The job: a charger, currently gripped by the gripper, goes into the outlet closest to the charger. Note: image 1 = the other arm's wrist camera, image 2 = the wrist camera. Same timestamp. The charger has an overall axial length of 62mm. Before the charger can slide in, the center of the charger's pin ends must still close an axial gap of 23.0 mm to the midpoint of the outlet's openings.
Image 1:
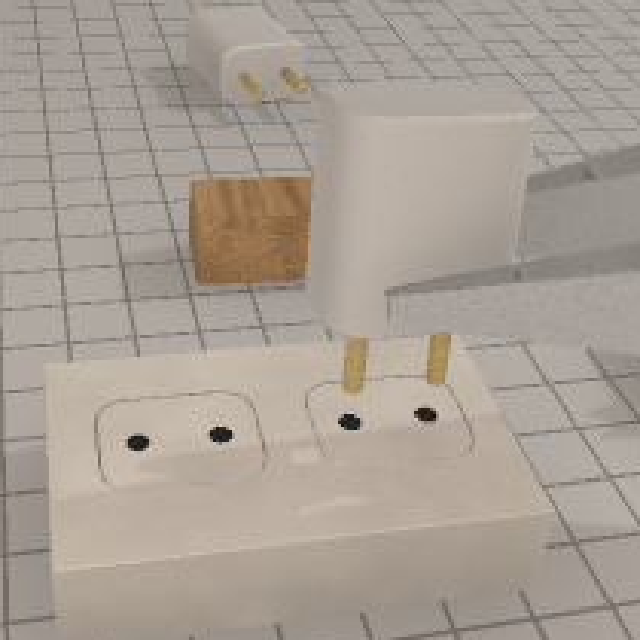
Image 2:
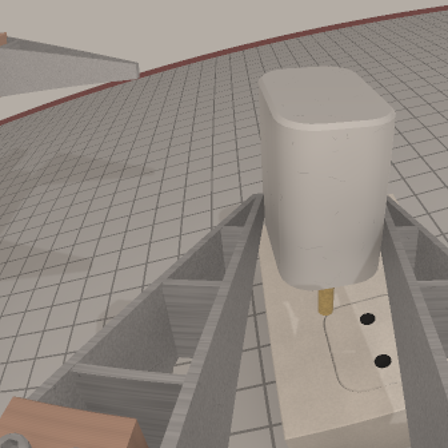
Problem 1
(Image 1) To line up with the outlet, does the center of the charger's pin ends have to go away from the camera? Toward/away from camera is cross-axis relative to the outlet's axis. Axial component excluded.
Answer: Yes
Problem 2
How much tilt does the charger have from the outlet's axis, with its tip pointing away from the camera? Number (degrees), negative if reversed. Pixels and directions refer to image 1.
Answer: -11
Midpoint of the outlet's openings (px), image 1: (388, 418)
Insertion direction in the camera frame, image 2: [0.17, 0.84, 0.52]
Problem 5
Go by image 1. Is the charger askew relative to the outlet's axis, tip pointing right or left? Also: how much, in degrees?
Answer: Right, 2°
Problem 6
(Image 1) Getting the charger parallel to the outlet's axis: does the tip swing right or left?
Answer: Left
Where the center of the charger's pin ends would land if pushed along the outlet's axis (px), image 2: (328, 337)
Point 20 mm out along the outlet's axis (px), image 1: (399, 353)
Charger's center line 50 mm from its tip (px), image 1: (421, 159)
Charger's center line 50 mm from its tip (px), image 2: (320, 136)
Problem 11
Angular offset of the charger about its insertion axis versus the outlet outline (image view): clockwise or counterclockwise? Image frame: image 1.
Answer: counterclockwise
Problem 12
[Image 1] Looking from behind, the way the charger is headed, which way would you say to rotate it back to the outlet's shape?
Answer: Clockwise.
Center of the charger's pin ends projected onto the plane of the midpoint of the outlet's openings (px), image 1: (380, 463)
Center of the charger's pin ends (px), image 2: (317, 289)
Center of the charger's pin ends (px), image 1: (394, 385)
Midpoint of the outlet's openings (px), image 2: (374, 339)
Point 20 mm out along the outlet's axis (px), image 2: (369, 297)
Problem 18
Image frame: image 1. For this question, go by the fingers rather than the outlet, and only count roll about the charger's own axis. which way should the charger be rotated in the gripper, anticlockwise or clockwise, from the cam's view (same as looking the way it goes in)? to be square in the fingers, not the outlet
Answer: clockwise
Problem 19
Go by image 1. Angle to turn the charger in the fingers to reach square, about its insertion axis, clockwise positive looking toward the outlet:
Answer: +15°
